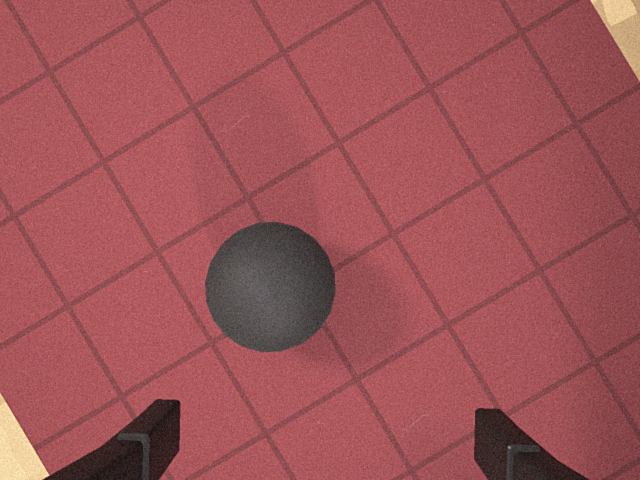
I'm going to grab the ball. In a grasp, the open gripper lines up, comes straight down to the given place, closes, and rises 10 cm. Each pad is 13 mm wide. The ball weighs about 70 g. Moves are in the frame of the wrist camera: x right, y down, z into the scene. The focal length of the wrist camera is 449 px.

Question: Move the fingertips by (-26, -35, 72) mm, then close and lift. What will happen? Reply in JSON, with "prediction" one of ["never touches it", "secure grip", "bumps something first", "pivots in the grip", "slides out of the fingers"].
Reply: {"prediction": "secure grip"}

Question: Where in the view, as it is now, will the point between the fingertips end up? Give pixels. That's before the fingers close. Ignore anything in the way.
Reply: (268, 288)
